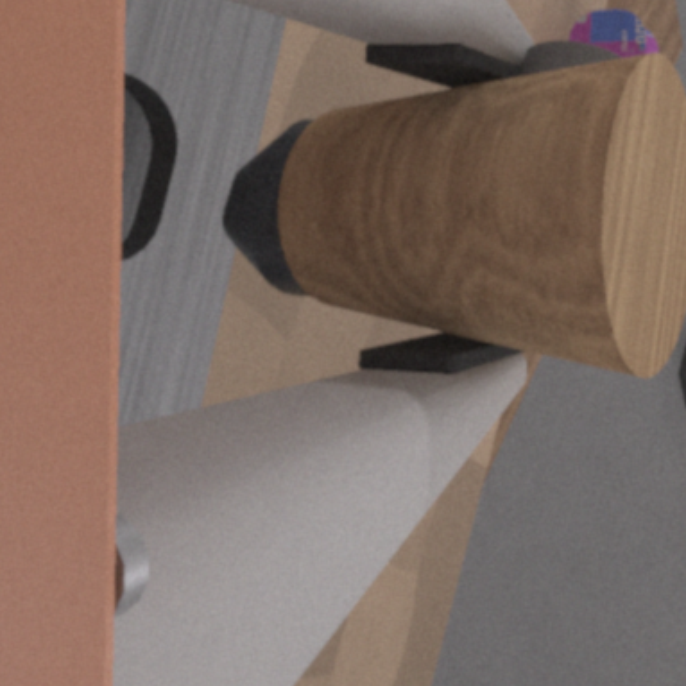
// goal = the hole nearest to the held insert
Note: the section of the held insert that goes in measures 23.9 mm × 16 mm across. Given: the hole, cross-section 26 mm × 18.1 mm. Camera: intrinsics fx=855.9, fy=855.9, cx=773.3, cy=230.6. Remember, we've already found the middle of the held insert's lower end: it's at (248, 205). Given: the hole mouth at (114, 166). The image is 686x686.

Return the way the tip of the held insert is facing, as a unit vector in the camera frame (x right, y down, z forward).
[-0.99, -0.03, 0.17]

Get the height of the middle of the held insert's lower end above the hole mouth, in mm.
17 mm

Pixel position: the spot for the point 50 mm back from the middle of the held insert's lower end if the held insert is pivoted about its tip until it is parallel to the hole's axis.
(604, 198)

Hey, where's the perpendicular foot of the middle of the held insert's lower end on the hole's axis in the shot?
(229, 163)

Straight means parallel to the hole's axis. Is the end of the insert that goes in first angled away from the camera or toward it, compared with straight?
away

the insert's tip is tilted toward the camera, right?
no

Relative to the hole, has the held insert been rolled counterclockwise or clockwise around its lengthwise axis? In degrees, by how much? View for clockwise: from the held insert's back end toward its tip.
Clockwise, 3°

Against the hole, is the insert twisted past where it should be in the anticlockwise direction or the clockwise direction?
clockwise

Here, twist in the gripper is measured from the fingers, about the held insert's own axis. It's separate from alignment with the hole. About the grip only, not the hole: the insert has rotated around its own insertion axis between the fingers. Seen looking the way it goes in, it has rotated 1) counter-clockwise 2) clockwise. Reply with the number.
2

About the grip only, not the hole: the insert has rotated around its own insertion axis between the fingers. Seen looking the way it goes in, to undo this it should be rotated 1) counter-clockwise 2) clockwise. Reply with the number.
1

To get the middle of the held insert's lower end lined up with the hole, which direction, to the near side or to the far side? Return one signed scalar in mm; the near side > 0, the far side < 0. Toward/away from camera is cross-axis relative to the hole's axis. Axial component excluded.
3

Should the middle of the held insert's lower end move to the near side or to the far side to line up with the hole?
Near side

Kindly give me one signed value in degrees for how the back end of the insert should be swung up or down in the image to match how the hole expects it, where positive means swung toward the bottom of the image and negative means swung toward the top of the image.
-2°

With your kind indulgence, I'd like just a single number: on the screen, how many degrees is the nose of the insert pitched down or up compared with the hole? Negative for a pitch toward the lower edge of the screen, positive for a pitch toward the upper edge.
+2°
